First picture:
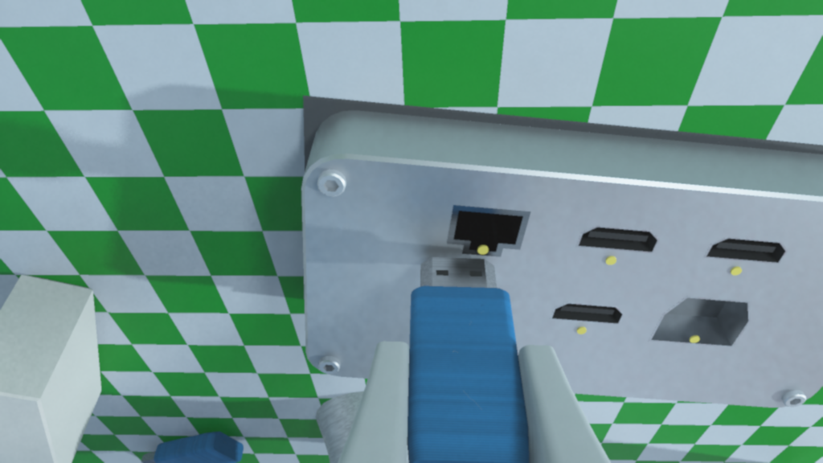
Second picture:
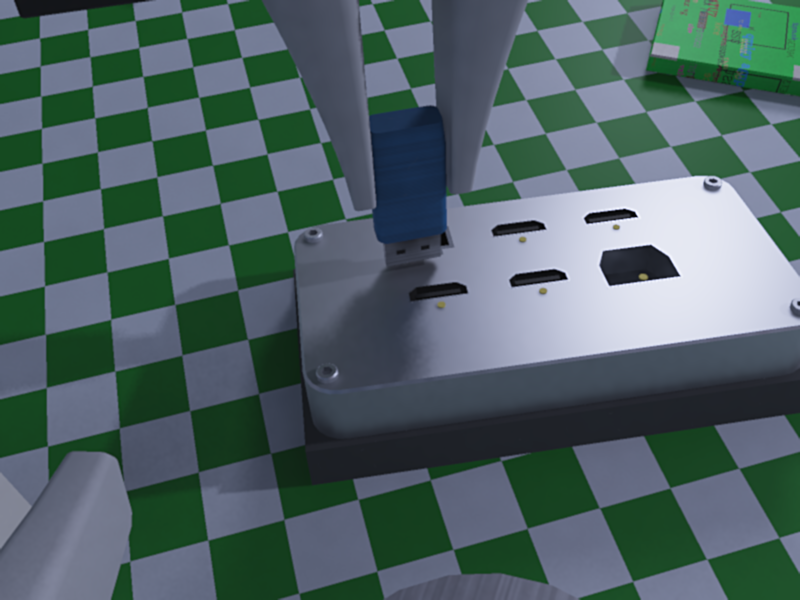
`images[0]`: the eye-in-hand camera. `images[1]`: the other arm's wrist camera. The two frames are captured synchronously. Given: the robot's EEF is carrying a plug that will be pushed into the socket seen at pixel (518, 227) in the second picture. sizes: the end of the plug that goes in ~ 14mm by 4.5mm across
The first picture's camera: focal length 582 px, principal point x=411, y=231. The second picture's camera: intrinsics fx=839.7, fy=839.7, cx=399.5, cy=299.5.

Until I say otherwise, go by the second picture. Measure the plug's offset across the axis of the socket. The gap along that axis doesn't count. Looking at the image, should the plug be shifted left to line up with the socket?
No
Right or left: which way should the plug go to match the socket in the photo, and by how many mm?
Right, 27 mm
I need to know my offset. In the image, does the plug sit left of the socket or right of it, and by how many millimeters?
Left of it, 27 mm
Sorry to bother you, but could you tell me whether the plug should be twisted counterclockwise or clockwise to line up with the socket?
Clockwise
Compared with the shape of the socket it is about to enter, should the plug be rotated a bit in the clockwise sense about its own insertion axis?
Yes
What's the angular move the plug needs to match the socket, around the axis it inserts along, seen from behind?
4 degrees clockwise
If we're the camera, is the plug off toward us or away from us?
toward us
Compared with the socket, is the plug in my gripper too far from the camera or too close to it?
It's too close to the camera.
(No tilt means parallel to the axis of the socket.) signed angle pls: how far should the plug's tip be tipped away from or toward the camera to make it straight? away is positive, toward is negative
-3°
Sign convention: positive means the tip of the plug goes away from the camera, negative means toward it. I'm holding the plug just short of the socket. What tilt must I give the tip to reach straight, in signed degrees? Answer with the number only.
-3
